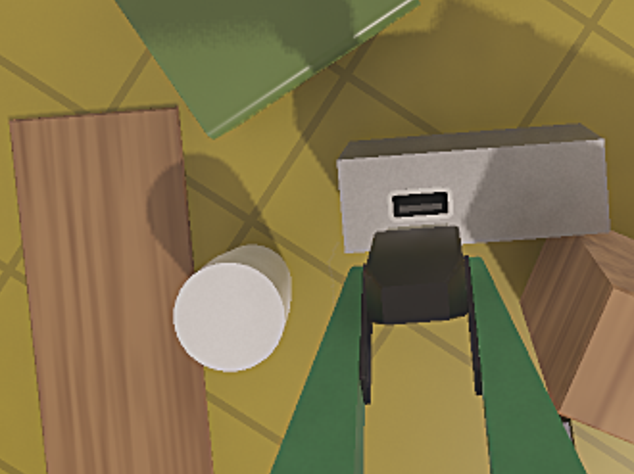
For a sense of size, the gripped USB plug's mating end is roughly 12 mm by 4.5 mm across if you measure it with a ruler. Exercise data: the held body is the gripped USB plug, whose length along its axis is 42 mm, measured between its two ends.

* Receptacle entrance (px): (420, 204)
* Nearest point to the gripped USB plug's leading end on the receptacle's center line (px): (418, 236)
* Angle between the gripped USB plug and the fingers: 30°
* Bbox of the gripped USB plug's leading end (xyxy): [387, 222, 450, 250]

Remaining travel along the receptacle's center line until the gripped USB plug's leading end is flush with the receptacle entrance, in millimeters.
Unclear from nearly end-on: roughly 17 to 38 mm. A side view would settle it.
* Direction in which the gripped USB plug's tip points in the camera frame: [0.00, -0.06, 1.00]
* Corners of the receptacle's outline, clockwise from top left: (391, 195), (447, 191), (449, 213), (393, 217)
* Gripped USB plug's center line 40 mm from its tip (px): (415, 300)

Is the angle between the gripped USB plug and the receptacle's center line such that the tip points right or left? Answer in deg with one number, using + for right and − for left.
0
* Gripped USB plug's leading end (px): (419, 236)
